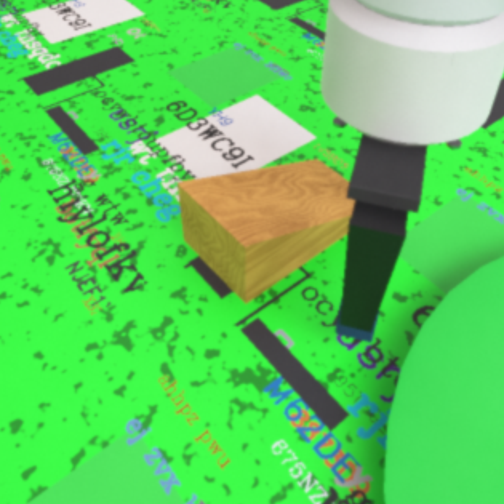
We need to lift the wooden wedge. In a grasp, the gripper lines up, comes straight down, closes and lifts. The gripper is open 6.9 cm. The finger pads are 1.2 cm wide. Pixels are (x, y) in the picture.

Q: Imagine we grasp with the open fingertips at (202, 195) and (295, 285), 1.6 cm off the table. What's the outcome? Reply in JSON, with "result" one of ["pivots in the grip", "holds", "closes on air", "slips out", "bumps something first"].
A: {"result": "holds"}
